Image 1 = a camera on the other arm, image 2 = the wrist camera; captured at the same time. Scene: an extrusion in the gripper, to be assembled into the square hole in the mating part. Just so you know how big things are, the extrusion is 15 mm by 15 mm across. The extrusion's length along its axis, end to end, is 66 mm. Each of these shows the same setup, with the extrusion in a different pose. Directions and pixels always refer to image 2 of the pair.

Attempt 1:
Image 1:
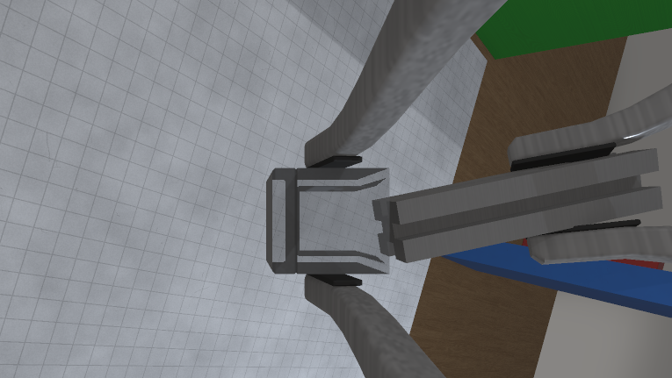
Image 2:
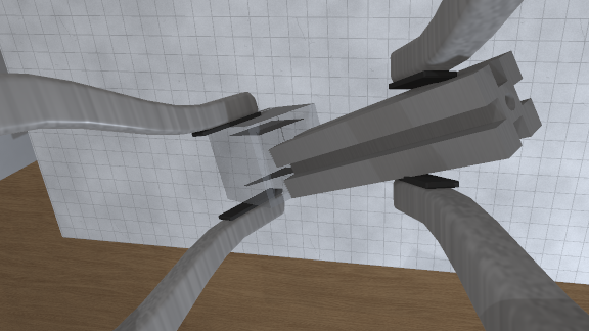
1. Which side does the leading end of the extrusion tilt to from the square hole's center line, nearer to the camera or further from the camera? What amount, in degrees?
further, 3°
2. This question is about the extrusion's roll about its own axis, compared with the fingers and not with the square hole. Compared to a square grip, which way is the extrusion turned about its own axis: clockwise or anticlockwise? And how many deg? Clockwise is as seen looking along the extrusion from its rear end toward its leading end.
anticlockwise, 21°
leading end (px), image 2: [300, 162]

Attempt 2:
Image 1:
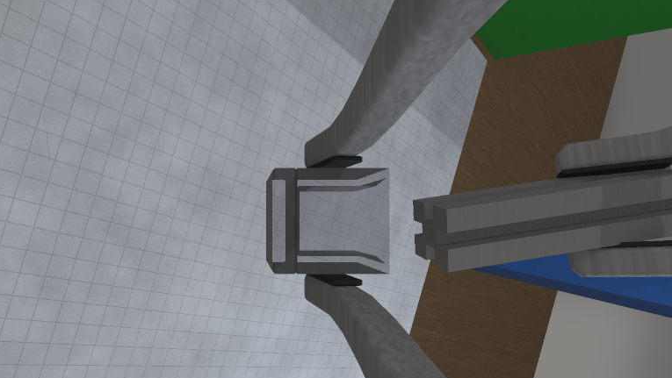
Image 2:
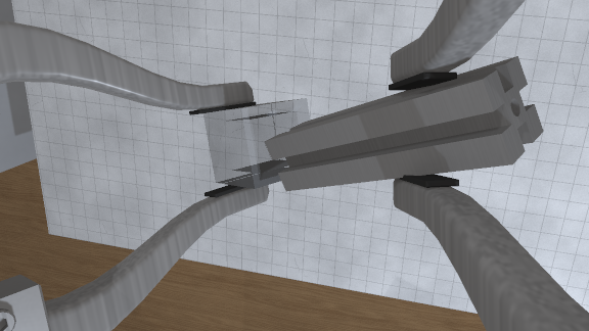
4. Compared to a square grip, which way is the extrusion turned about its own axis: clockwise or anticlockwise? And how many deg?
anticlockwise, 21°
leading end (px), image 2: [295, 155]

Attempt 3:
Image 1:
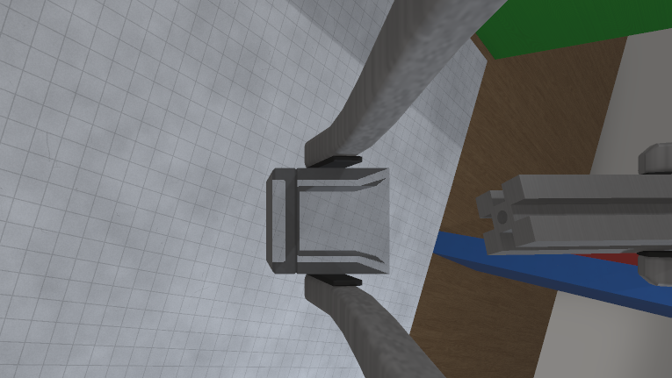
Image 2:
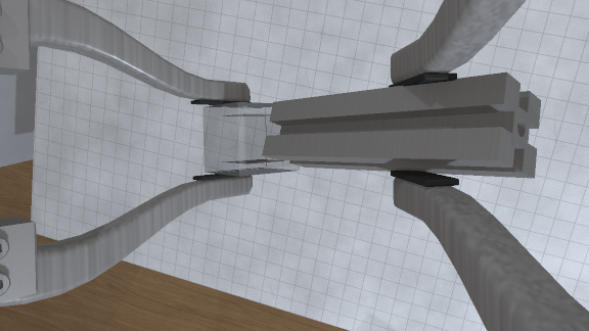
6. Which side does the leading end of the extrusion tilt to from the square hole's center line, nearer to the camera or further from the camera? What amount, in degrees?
nearer, 2°
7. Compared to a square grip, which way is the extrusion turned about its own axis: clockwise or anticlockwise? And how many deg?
clockwise, 16°
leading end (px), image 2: [289, 135]

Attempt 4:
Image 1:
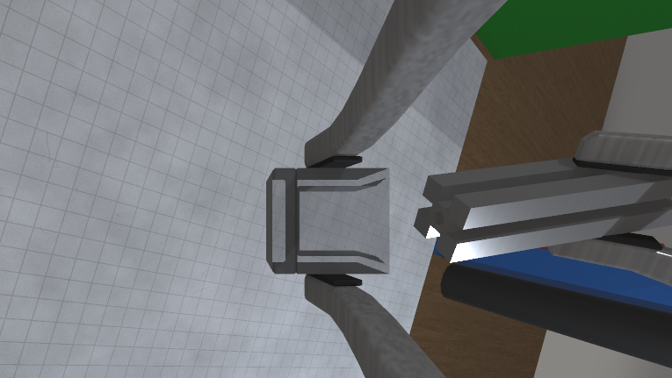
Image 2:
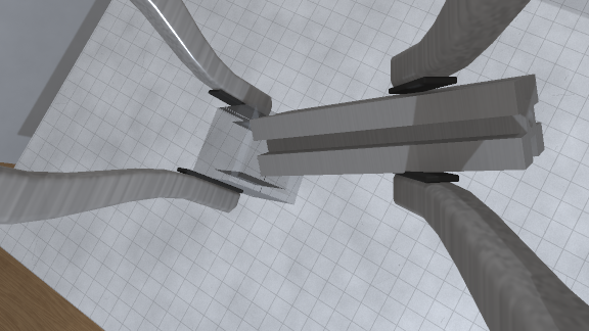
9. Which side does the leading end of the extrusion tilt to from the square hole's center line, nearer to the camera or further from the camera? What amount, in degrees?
nearer, 11°
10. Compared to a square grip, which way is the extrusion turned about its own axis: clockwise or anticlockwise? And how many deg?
anticlockwise, 10°
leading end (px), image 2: [275, 142]
